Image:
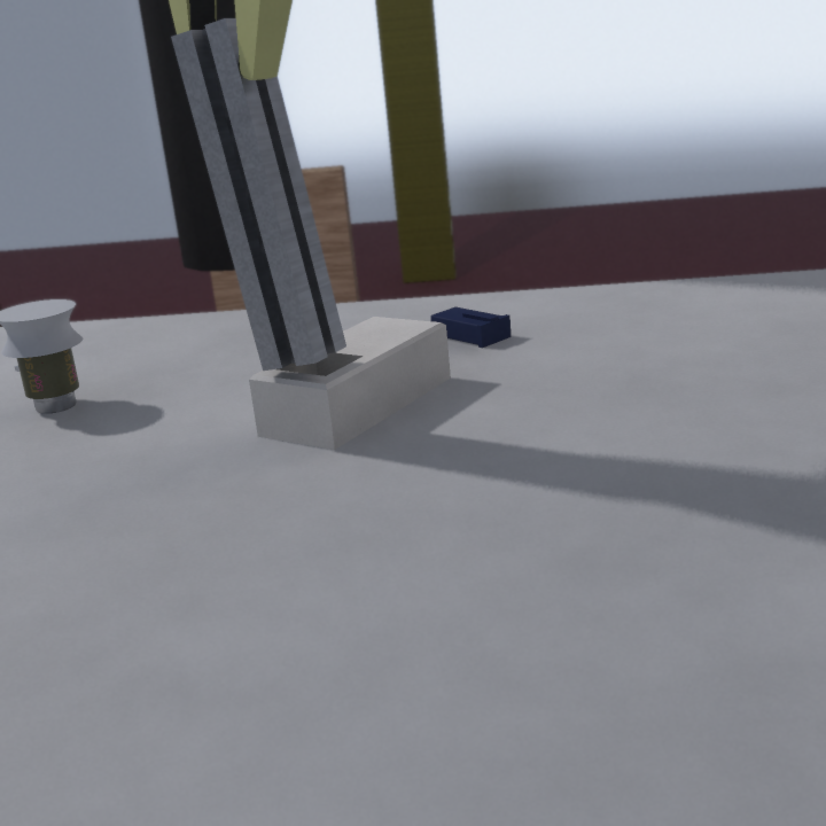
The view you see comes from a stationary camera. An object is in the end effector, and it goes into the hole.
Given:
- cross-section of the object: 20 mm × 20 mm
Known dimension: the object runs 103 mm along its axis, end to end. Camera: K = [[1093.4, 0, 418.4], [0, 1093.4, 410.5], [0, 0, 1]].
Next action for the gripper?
Swing the object's rear end 7 degrees right and 8 degrees toward the camera, pivoting on its tip. Turn it 9 degrees clockwise, as seen from its rear end. Shift the object 4.5 mm right and 5.6 mm away from the camera. Then guide it straight in.
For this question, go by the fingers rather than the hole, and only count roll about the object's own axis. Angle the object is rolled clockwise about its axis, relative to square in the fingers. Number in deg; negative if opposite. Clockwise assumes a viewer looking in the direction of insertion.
-28
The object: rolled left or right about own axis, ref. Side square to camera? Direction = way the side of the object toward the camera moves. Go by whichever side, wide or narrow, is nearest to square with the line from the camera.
left
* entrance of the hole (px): (320, 362)
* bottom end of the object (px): (305, 358)
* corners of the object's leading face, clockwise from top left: (263, 371), (295, 354), (346, 346), (316, 363)
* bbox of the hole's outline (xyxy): [275, 350, 363, 376]
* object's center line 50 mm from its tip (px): (264, 203)
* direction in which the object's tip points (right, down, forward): [0.23, 0.95, 0.22]
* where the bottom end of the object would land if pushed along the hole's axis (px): (306, 369)
